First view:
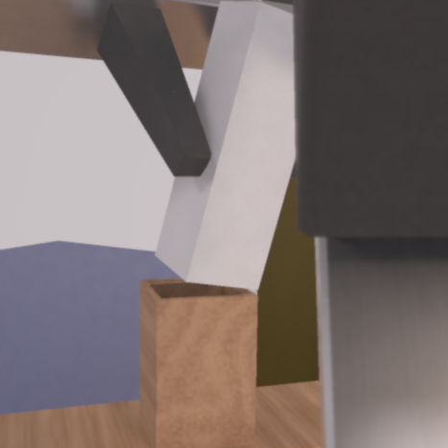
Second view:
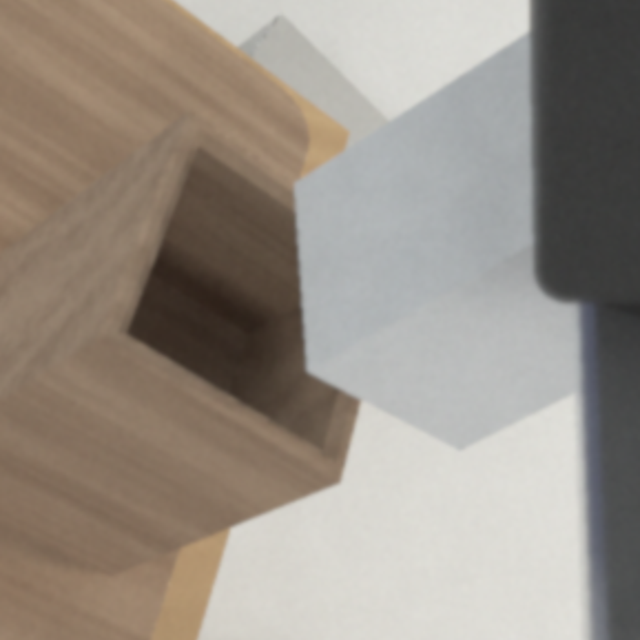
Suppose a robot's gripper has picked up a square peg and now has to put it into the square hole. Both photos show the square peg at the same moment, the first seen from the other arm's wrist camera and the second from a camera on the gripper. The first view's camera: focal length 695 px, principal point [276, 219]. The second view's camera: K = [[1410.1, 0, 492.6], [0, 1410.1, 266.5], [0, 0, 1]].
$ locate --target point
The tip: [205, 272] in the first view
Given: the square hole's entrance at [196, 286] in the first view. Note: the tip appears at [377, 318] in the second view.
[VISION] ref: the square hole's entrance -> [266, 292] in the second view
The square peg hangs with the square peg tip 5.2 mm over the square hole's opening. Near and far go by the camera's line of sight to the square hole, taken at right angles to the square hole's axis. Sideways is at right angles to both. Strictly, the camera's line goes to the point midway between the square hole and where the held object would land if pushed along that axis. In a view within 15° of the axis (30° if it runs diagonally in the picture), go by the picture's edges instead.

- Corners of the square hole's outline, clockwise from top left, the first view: [149, 280], [223, 277], [246, 292], [164, 297]
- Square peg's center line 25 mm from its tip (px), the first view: [232, 172]
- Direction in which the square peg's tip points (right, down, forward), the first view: [-0.27, 0.95, 0.14]
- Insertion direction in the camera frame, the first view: [-0.02, 0.99, 0.11]
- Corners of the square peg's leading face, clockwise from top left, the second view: [294, 183], [435, 274], [460, 451], [307, 371]
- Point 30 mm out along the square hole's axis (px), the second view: [512, 152]
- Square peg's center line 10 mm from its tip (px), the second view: [468, 266]
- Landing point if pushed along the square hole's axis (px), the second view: [340, 337]
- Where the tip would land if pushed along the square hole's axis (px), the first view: [205, 293]

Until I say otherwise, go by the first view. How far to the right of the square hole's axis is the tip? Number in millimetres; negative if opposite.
2.2

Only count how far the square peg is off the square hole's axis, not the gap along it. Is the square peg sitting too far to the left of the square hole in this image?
No

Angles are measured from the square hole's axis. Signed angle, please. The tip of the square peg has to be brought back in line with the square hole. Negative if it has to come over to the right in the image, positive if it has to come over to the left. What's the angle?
-14°

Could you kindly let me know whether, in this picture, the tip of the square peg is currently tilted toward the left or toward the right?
The tip is tilted toward the left.

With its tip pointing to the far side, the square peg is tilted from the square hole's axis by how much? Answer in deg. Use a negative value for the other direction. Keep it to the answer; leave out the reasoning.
4

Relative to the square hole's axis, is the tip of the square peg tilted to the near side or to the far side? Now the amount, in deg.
Far side, 4°

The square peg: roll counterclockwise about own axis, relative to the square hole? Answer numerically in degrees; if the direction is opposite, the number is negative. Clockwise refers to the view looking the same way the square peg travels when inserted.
12

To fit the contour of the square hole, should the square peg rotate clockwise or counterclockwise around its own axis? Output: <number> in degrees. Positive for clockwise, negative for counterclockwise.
12

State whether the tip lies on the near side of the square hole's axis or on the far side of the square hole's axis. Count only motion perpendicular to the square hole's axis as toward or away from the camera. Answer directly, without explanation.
Near side

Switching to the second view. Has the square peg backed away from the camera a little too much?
Yes

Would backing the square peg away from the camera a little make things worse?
Yes
